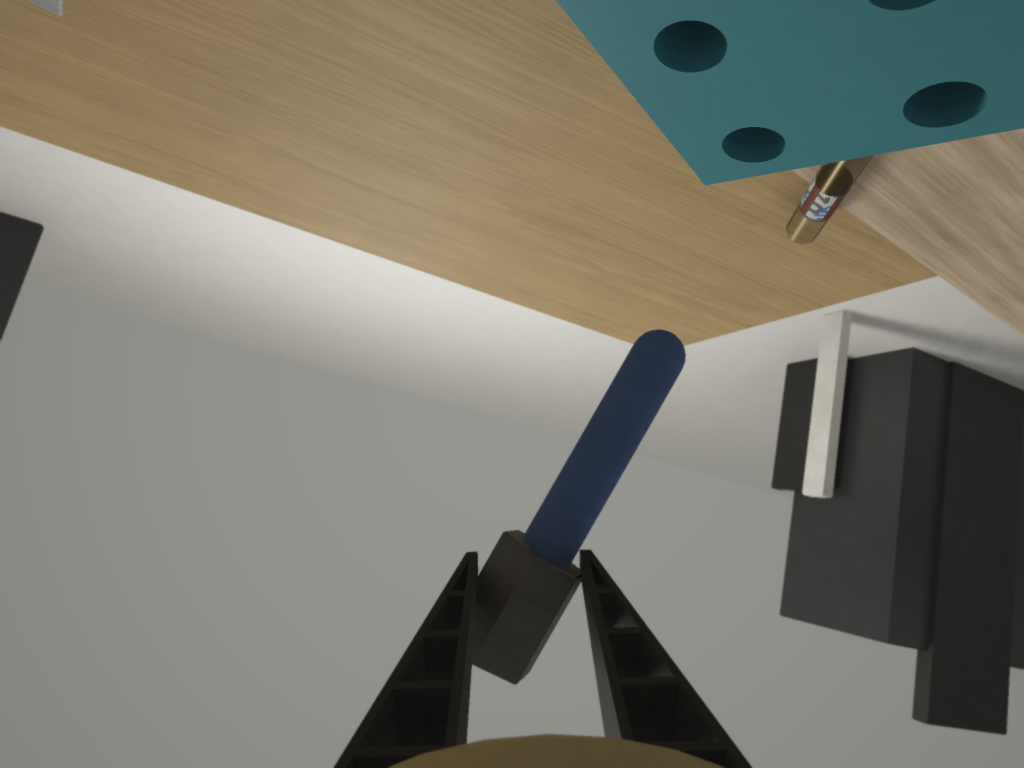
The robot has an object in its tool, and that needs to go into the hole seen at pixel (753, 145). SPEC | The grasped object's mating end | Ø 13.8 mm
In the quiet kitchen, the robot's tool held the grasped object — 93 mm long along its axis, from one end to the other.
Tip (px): (671, 333)
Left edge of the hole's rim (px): (722, 143)
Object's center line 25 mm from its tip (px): (622, 418)
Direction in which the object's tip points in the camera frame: [0.50, -0.87, 0.02]
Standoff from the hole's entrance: 43.5 mm
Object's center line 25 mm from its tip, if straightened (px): (655, 428)
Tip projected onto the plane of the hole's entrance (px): (696, 180)

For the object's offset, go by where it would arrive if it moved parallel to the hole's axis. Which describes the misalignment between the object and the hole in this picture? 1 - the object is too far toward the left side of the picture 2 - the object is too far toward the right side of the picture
1

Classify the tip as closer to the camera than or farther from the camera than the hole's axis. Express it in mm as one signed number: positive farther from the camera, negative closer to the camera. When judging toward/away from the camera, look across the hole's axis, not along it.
17.3

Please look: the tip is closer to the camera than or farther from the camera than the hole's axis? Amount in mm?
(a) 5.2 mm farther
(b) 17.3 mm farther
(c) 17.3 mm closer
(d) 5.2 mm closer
b

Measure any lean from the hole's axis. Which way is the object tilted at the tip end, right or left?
Right

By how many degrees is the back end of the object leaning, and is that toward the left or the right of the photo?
20°, toward the left.

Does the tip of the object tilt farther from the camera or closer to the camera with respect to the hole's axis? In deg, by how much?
6 degrees closer

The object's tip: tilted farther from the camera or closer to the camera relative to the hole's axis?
Closer
